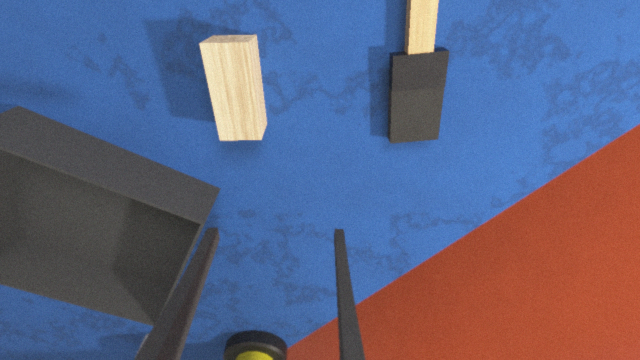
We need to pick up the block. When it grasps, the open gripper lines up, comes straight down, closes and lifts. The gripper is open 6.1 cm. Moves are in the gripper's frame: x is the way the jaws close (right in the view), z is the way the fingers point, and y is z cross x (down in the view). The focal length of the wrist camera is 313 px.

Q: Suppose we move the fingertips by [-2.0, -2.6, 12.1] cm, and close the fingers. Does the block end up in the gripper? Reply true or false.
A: false
